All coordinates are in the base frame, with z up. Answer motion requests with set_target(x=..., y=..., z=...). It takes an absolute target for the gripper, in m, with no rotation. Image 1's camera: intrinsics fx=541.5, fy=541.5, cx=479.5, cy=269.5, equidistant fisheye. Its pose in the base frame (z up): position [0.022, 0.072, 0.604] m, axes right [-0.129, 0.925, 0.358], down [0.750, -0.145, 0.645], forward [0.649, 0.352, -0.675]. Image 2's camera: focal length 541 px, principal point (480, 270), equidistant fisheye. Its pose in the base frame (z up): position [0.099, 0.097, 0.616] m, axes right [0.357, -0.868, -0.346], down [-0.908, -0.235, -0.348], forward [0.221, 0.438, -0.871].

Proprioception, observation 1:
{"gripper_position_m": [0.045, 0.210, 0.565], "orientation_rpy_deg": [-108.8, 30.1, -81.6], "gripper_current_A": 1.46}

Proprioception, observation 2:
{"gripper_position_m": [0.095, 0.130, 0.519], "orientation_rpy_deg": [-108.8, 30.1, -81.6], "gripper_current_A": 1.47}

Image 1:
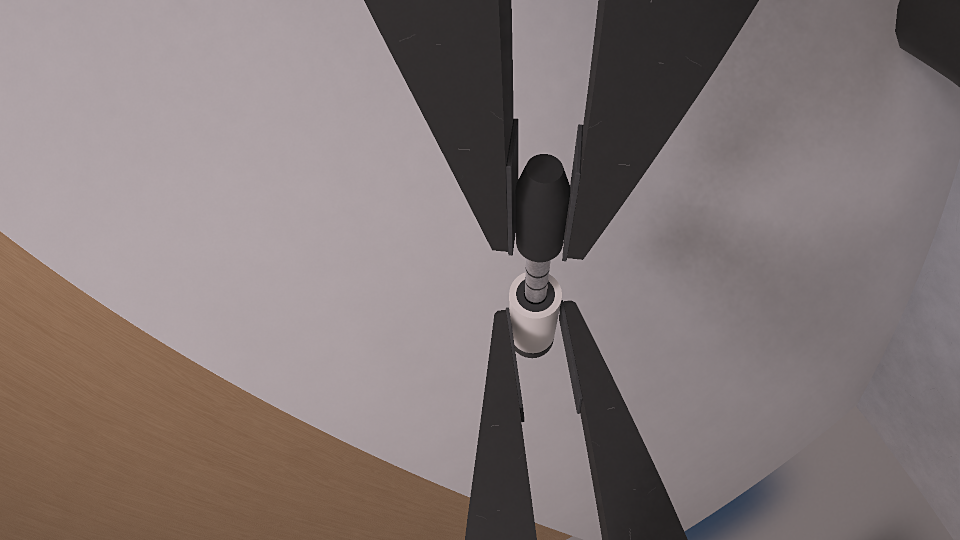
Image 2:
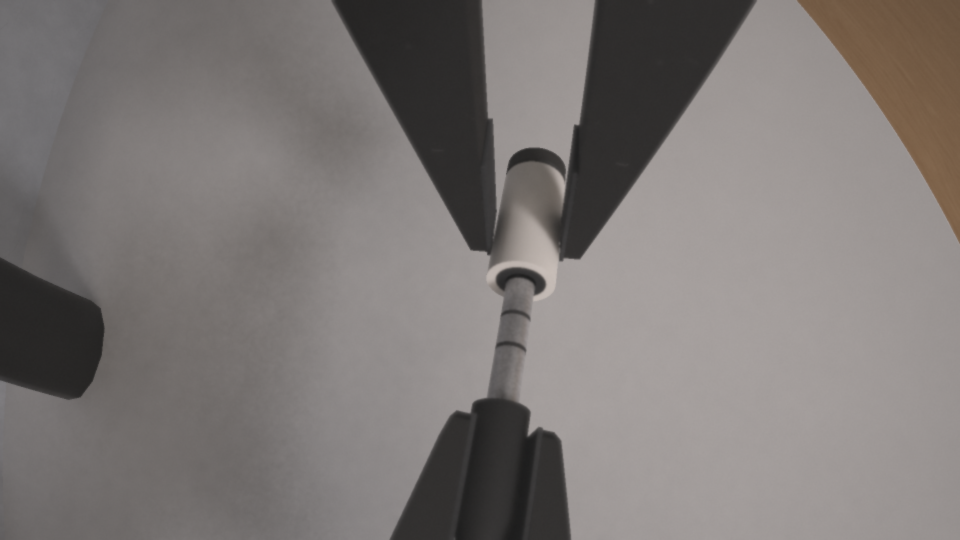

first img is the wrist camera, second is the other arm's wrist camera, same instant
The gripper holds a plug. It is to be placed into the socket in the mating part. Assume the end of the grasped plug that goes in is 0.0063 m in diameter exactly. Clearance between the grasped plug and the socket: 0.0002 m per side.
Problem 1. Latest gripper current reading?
1.47 A
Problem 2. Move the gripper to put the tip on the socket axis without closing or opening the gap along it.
set_target(x=0.095, y=0.130, z=0.519)
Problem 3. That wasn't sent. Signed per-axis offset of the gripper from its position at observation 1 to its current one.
[0.050, -0.080, -0.046]
